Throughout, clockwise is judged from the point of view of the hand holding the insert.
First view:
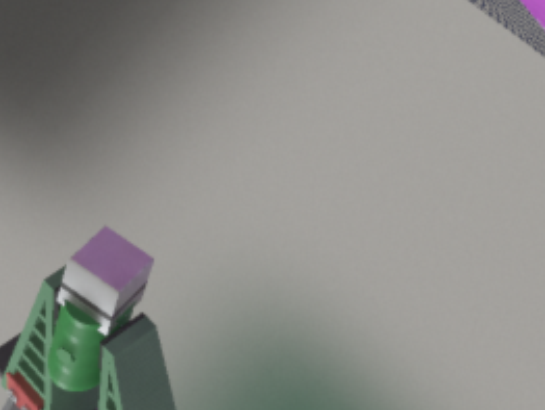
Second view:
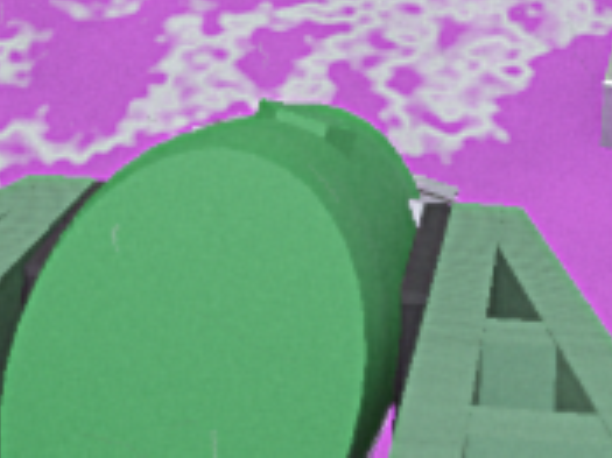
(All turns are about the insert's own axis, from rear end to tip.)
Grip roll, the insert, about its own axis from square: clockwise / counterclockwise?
clockwise
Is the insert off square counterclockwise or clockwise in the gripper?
clockwise
